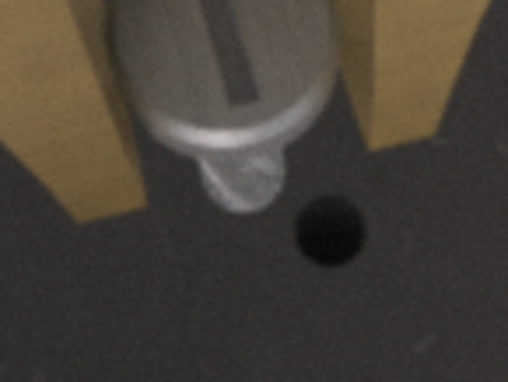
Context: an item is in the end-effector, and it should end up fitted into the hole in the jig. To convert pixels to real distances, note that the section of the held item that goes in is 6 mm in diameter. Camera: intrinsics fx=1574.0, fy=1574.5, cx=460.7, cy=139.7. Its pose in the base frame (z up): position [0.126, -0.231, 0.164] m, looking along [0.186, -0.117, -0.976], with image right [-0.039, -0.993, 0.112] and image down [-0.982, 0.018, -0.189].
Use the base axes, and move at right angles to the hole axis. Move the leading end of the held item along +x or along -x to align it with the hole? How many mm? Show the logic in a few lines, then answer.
Move right ≈ 7.0 mm, along [-0.04, -1.00, 0.00]
Move toward the bottom of the picture ≈ 1.6 mm, along [-1.00, 0.04, 0.00]
x: 7.0 × -0.04 + 1.6 × -1.0 = -1.9 mm
Answer: 1.9 mm -x
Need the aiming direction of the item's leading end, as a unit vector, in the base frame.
[0.00, 0.00, -1.00]
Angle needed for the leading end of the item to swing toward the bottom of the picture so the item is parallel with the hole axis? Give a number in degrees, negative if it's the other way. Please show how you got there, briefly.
Leading end at (243, 172)
30 mm back along its center line: (230, 81)
If it were straight, that would be at (230, 81)
The difference has a component of 0.9 px toward the bottom of the picture
At about 17.69 px/mm, that's 0.9 / 17.69 = 0.1 mm
Its rear end leans asin(0.1 / 30) = 0° that way
Answer: 0
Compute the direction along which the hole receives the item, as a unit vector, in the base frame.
[0.00, 0.00, -1.00]
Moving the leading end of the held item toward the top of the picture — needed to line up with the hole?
No
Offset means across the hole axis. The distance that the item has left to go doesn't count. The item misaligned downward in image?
No
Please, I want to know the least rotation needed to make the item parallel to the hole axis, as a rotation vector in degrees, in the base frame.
[0, 0, 0]
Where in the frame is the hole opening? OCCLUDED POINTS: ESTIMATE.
(330, 231)
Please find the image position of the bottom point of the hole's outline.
(329, 267)
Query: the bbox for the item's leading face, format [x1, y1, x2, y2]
[203, 134, 282, 211]
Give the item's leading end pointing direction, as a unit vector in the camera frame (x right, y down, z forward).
[-0.11, 0.19, 0.98]
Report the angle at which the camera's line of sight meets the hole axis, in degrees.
8
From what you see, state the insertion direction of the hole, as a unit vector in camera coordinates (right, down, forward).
[-0.11, 0.19, 0.98]
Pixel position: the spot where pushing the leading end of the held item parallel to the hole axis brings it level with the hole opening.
(248, 211)
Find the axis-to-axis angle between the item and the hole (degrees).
0
